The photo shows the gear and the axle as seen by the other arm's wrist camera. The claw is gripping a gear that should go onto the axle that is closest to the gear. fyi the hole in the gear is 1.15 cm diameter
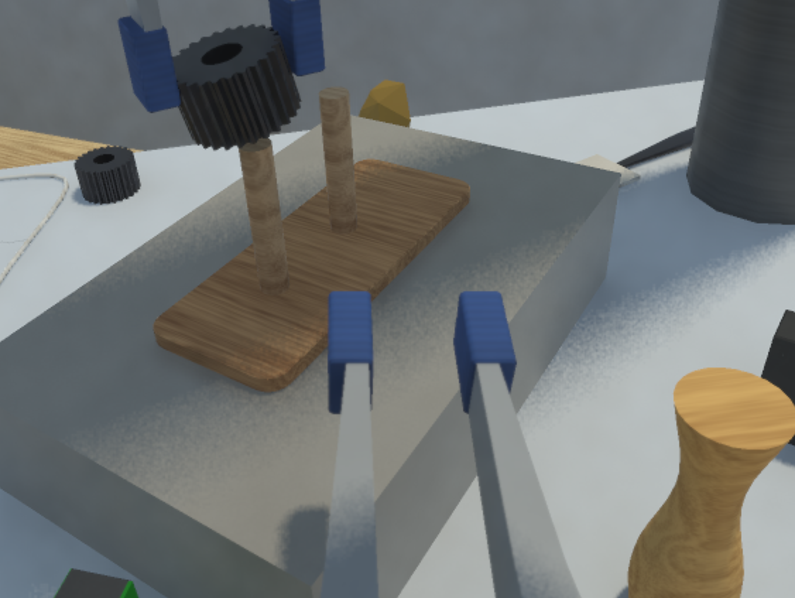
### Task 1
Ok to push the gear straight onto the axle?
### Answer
No. Swing the gear's back end 12° right and 4° to the far side, pivoting on its bottom. Move the gear 0.14 cm right and 0.59 cm to the far side. Then push it straight on.
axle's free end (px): [254, 144]
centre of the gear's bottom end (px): [245, 117]
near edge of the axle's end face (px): [256, 151]
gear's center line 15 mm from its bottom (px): [227, 68]
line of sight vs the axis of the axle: 64°
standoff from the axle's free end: 1.12 cm
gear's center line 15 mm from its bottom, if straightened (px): [238, 64]
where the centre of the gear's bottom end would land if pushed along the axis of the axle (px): [251, 153]
